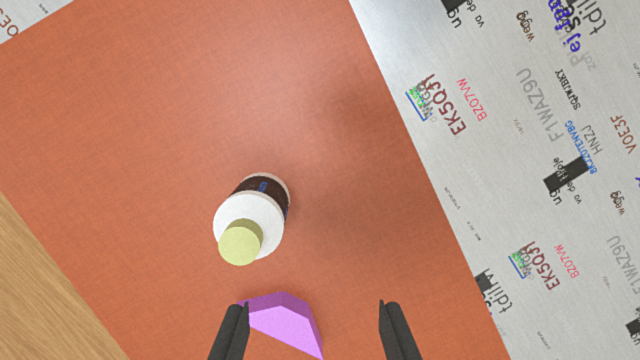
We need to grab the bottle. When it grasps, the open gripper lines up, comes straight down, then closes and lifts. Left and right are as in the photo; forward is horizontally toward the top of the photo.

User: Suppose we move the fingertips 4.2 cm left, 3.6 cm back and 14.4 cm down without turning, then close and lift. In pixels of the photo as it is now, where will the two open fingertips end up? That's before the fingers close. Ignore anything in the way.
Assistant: (229, 243) and (287, 242)

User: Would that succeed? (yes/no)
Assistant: no

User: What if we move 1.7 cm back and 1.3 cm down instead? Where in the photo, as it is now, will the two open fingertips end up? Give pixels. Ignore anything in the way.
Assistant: (256, 335) and (370, 333)

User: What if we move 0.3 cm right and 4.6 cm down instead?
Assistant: (274, 256) and (367, 255)
